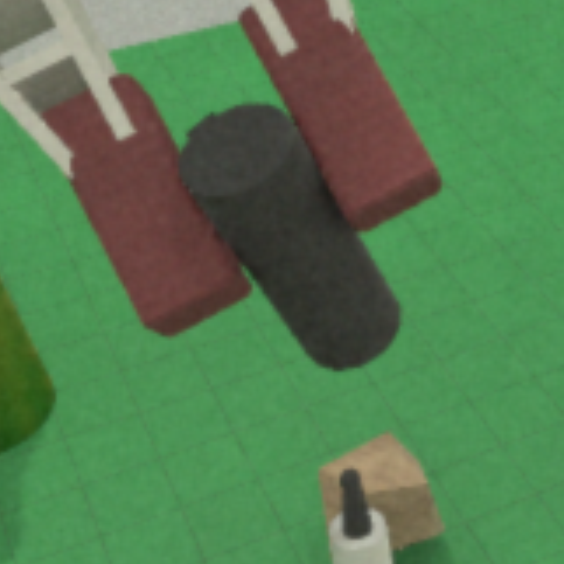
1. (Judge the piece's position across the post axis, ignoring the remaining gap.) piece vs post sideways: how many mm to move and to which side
2.8 mm, left
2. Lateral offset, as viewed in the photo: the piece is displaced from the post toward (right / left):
Right
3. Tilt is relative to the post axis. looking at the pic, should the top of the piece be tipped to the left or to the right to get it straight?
right
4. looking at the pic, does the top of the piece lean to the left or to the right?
left
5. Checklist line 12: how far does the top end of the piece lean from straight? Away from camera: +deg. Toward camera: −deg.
-13°
